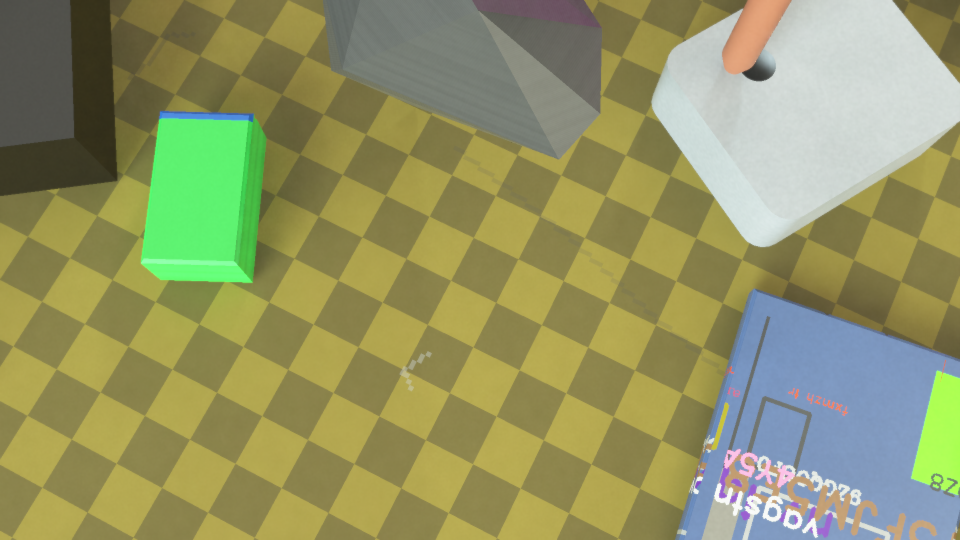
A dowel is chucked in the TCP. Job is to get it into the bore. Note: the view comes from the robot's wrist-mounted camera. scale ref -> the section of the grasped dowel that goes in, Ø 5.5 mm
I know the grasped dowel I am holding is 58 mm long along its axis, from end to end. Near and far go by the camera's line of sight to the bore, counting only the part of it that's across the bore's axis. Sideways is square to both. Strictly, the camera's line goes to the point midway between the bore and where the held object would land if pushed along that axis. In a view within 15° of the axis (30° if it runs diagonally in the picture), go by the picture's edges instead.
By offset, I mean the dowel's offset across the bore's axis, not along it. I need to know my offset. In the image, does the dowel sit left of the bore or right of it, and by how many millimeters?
Left of it, 3.2 mm
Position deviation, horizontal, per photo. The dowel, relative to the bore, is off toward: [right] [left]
Left
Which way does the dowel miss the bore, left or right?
left
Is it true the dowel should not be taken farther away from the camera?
No
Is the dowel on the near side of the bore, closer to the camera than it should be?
Yes
